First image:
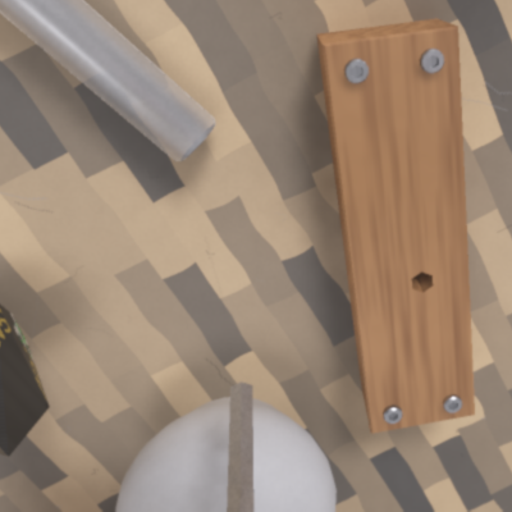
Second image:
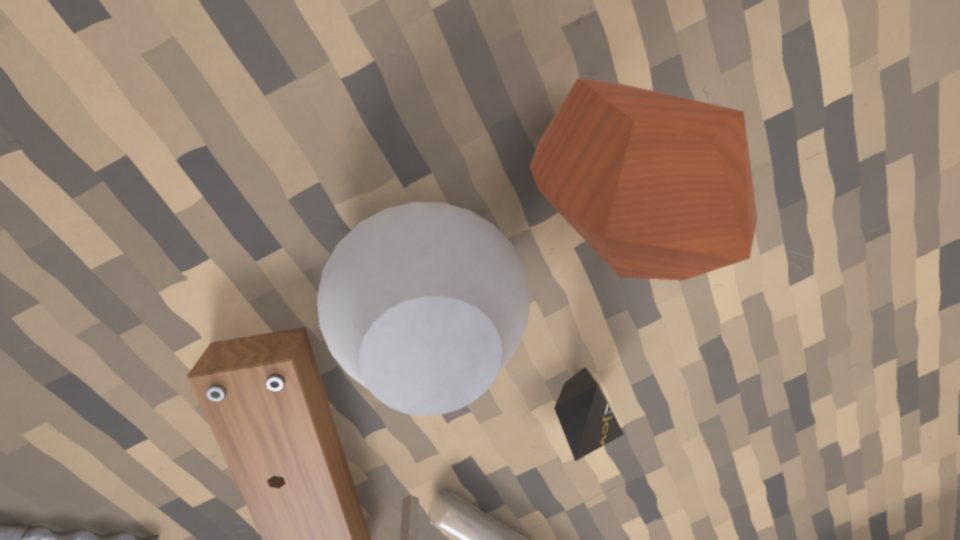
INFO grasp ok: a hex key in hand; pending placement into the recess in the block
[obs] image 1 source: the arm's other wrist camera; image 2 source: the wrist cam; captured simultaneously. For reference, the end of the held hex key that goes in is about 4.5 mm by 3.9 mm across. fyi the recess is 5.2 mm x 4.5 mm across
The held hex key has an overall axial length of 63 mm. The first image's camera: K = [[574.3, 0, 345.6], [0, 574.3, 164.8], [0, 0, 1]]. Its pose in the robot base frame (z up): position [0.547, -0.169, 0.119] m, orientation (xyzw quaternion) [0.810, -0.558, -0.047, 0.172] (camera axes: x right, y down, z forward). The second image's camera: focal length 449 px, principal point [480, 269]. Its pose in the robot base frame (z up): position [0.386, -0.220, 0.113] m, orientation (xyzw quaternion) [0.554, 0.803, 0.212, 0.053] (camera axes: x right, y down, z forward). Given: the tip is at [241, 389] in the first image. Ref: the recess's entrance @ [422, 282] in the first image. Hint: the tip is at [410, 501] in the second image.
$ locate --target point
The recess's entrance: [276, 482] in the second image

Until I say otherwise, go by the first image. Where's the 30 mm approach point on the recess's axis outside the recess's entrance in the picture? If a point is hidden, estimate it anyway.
[466, 378]
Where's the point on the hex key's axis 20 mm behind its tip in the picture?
[240, 500]
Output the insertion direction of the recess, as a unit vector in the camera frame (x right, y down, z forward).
[-0.12, -0.33, 0.94]
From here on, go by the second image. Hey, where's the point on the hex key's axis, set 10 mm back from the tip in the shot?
[409, 534]
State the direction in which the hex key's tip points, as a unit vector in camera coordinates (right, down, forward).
[-0.12, -0.23, 0.97]
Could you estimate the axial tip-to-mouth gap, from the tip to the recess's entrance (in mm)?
18.3 mm
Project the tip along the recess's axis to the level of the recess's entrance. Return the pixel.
[410, 445]
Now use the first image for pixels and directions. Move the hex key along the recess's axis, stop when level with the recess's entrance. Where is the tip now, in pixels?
[246, 328]
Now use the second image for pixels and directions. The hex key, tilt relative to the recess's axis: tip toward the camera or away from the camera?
away
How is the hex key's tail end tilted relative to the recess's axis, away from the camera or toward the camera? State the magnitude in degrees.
toward, 9.5°
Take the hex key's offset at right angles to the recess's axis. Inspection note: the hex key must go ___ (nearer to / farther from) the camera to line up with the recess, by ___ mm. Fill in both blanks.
Farther from, 16.3 mm
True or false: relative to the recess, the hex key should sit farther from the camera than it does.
True
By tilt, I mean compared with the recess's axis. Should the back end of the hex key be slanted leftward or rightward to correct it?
It should be slanted rightward.
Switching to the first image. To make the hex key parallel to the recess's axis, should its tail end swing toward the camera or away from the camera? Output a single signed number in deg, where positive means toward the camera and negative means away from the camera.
10.3
